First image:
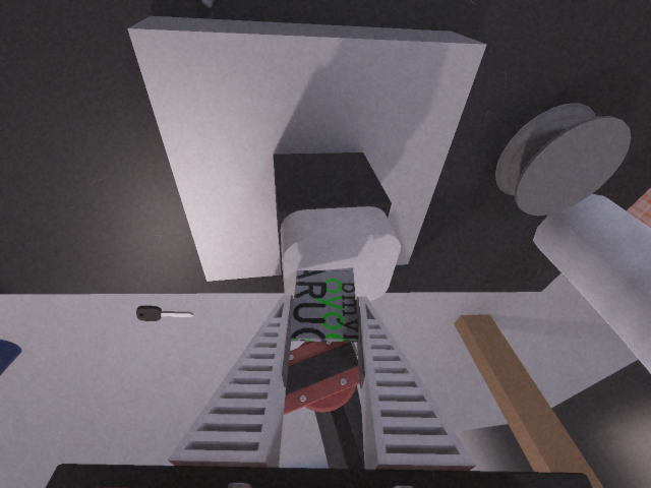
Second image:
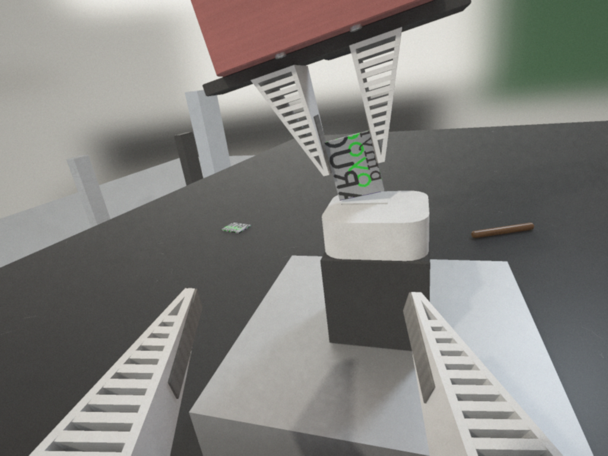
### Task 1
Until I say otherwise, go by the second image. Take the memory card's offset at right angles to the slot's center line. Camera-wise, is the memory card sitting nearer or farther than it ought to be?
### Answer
farther

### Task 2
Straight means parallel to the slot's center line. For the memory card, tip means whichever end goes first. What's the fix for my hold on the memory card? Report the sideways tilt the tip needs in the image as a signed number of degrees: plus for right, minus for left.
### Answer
-10°

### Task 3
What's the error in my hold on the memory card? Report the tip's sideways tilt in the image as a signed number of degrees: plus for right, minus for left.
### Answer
10°

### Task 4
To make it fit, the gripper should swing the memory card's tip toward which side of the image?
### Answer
Left

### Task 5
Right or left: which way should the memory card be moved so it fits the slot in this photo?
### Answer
right

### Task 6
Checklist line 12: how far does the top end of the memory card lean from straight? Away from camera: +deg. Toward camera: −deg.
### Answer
2°
